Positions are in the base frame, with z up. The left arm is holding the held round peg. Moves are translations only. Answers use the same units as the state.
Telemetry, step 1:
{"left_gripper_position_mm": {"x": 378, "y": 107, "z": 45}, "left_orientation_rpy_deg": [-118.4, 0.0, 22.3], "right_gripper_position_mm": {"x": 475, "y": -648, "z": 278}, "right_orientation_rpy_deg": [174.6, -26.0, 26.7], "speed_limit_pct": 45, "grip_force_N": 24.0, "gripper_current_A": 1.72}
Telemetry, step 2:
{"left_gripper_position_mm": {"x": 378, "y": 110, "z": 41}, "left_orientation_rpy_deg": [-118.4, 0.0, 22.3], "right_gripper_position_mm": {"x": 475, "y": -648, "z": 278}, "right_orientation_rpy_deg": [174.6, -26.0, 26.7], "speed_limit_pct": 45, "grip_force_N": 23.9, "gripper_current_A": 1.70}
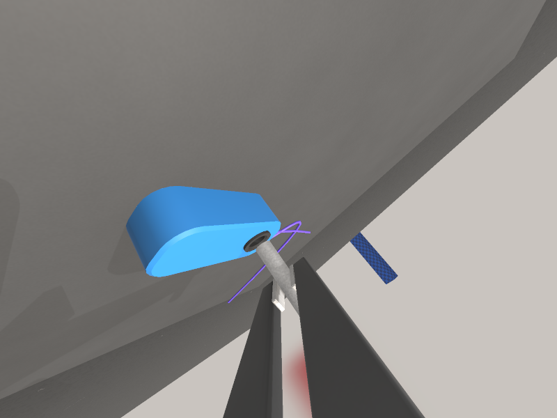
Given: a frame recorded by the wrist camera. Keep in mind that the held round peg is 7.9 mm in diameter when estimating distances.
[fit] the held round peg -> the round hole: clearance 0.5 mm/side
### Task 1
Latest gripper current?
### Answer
1.70 A

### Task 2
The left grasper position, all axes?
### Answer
{"x": 378, "y": 110, "z": 41}

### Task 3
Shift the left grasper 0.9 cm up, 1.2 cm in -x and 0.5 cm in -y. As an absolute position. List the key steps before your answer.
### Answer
Now at {"x": 378, "y": 110, "z": 41}
Move by {"x": -12, "y": -5, "z": 9}
x: 378 - 12 = 366
y: 110 - 5 = 105
z: 41 + 9 = 50
=> {"x": 366, "y": 105, "z": 50}
